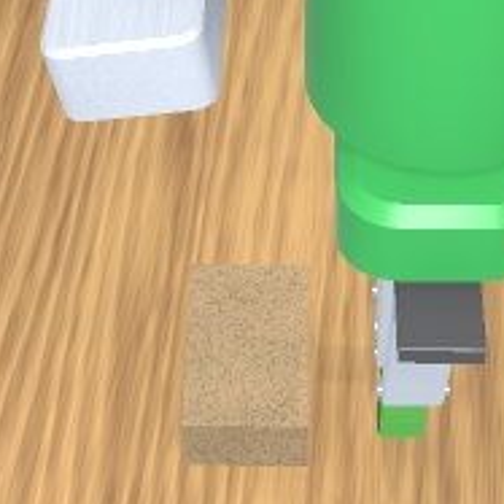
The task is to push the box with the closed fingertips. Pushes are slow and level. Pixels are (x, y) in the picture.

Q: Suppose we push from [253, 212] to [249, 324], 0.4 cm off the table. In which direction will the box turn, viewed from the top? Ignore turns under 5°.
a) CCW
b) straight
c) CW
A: b

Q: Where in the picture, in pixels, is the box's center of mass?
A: [248, 362]

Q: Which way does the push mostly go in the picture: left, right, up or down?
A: down
